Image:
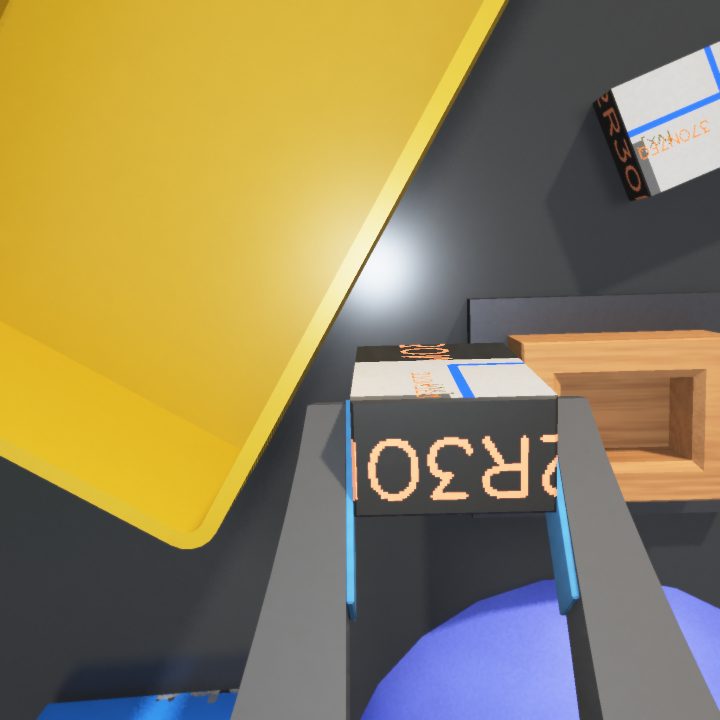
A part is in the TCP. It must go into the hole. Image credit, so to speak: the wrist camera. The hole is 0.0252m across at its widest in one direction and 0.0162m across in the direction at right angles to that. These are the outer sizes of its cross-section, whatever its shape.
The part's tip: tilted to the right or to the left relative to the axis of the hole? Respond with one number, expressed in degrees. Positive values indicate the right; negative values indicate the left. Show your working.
Tip at (430, 385)
30 mm back along its center line: (447, 438)
If it were straight, that would be at (448, 424)
The difference has a component of 0.3 px to the left
At about 8.65 px/mm, that's 0.3 / 8.65 = 0.0 mm
Its back end leans asin(0.0 / 30) = 0° that way
=> 0
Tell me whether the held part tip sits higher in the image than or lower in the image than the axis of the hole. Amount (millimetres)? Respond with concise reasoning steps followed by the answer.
Tip at (430, 385), hole at (629, 422)
Gap along the axis ≈ 28.3 mm
Pushed straight in, it lands at (419, 363)
Its miss has a component of 58.4 px toward the top of the picture
Scale that way ≈ 5.25 px/mm
Offset = 58.4 / 5.25 = 11.1 mm
=> higher, 11.1 mm
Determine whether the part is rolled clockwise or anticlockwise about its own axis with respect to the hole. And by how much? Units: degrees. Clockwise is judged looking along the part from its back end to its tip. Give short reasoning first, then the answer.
Across its tip, its midline runs from (358, 387) to (502, 384)
Matched to the hole, that would run from (358, 387) to (502, 384)
So it's rolled about 0°
=> 0 degrees
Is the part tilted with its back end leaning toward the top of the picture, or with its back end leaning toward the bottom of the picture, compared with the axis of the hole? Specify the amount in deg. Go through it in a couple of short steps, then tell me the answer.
Tip at (430, 385)
30 mm back along its center line: (447, 438)
If it were straight, that would be at (448, 424)
The difference has a component of 13.9 px toward the bottom of the picture
At about 8.48 px/mm, that's 13.9 / 8.48 = 1.6 mm
Its back end leans asin(1.6 / 30) = 3° that way, so its tip points toward the top of the picture
=> down, 3 degrees
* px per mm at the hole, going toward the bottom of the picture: 5.2
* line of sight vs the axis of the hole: 21 degrees
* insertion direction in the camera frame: [0.01, -0.12, 0.99]
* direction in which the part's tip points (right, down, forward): [0.01, -0.18, 0.98]
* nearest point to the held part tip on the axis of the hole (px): (687, 457)
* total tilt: 3 degrees
